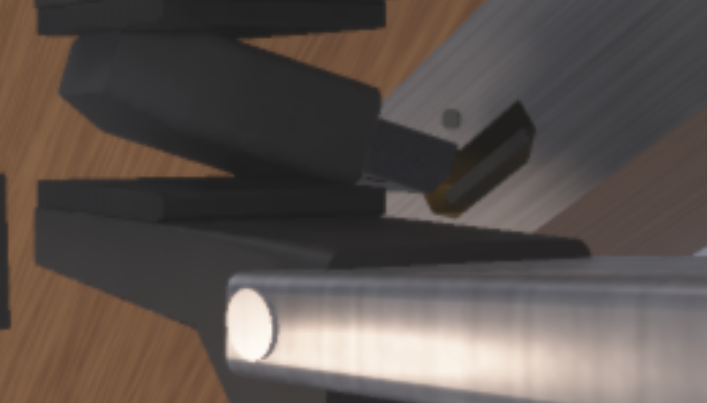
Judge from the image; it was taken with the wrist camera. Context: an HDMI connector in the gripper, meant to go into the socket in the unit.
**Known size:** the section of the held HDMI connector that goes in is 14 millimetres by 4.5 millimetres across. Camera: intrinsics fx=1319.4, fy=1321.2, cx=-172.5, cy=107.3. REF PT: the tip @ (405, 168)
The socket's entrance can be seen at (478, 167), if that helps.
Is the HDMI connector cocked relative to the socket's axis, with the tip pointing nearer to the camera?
yes

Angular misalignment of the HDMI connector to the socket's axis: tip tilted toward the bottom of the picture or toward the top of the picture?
down

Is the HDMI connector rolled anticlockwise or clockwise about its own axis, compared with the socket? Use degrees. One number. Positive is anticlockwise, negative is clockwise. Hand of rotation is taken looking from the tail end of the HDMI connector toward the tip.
-35

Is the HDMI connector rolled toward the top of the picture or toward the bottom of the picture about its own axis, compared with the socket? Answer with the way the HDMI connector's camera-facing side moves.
down

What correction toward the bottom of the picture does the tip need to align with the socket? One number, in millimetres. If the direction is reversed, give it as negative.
0.0

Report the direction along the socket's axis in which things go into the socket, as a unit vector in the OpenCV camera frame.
[0.94, 0.00, 0.33]

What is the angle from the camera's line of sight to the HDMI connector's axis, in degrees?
59

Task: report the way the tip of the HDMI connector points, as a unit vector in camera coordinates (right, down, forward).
[0.94, 0.30, 0.14]

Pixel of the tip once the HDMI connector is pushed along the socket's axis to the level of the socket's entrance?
(478, 167)
